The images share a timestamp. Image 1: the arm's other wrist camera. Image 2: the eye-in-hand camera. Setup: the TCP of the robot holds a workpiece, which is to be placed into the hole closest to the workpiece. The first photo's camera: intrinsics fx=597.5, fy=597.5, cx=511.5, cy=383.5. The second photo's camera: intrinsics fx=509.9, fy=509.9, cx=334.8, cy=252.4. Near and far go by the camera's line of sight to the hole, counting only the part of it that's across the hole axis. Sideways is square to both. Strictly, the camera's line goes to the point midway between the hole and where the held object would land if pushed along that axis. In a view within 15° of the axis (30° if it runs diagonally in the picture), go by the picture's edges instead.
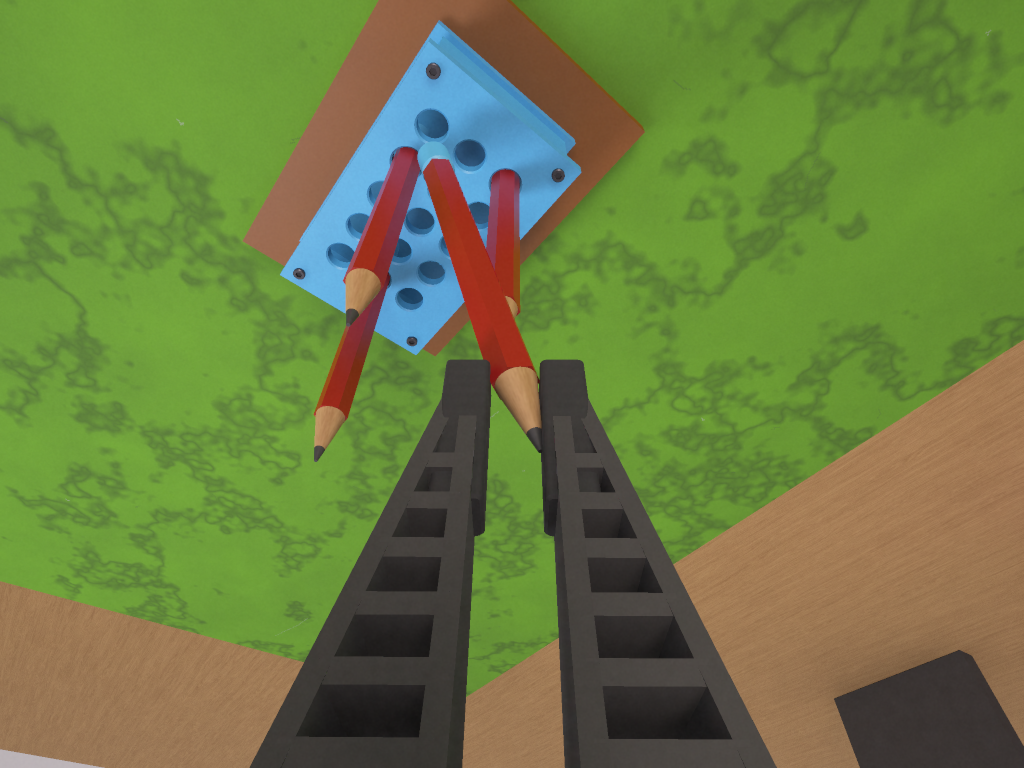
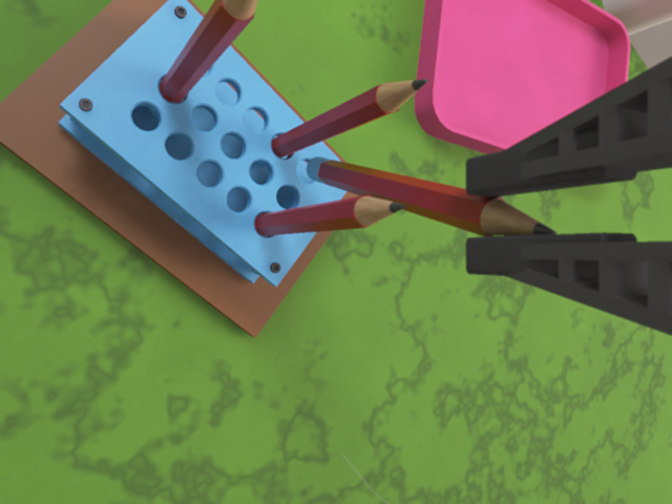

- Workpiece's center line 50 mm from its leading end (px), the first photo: [464, 241]
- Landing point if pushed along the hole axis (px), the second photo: [300, 173]
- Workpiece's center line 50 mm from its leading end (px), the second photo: [379, 185]
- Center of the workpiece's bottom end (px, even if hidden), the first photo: [432, 155]
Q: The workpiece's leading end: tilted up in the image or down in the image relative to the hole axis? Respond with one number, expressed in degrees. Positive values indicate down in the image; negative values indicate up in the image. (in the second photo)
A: -12
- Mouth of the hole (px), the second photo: [308, 170]
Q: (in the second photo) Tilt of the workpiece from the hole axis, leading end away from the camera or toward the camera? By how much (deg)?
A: Away, 8 deg
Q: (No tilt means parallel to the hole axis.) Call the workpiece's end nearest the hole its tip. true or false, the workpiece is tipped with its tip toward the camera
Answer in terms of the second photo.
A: false
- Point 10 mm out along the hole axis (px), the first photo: [428, 138]
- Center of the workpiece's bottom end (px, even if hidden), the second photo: [316, 168]
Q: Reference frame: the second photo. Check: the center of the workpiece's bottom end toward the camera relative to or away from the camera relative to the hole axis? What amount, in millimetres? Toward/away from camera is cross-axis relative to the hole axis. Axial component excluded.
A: Toward, 3.9 mm
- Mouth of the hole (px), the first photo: [432, 127]
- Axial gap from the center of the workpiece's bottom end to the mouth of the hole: 14.7 mm
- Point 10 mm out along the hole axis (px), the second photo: [319, 167]
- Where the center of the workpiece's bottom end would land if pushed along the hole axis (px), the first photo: [437, 138]
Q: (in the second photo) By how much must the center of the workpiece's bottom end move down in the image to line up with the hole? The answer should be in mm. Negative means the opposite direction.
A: -0.1
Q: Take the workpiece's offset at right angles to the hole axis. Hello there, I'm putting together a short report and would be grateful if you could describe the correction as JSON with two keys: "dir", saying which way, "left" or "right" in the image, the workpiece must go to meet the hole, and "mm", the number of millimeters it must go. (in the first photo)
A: {"dir": "left", "mm": 2.7}
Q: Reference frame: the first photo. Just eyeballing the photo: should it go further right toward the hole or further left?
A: It should go further left.
